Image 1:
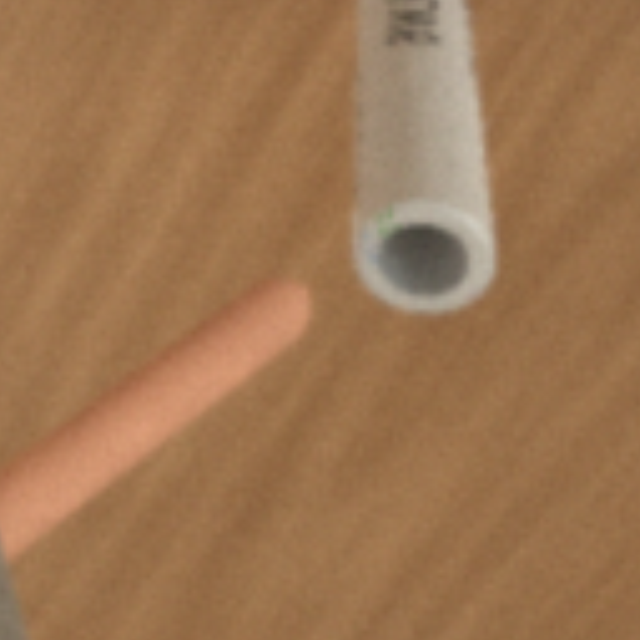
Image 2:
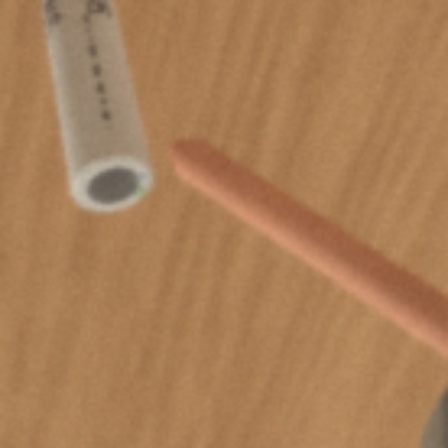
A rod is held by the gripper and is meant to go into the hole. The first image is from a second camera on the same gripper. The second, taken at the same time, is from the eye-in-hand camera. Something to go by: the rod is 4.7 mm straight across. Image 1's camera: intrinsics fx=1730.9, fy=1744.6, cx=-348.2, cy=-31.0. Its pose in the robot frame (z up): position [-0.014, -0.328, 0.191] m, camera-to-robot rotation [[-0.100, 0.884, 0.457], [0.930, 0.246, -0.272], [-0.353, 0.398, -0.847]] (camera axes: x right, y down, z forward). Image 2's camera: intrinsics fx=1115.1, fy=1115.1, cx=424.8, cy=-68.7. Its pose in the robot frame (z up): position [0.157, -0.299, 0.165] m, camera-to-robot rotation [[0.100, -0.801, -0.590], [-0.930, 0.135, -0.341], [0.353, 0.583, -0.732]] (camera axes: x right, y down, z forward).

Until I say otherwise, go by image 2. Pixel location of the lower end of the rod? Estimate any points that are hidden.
[174, 146]
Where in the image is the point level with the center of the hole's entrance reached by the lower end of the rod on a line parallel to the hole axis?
[173, 143]
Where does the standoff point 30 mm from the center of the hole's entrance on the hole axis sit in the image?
[160, 422]
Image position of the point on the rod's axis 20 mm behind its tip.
[301, 229]
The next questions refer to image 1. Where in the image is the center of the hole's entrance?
[423, 260]
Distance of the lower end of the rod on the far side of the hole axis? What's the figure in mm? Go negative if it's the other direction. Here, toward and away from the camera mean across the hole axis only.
3.1
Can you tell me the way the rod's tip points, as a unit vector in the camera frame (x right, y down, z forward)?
[0.78, -0.33, 0.53]
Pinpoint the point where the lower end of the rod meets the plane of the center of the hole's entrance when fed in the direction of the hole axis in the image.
[300, 288]
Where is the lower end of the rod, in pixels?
[300, 292]
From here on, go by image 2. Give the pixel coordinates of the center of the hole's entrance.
[113, 186]
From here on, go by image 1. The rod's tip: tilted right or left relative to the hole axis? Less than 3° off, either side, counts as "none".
Right
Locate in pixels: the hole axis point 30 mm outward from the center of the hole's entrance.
[435, 551]
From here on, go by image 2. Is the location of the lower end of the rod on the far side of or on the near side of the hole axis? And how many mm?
Near side, 4.4 mm
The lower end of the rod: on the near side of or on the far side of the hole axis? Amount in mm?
Near side, 4.4 mm
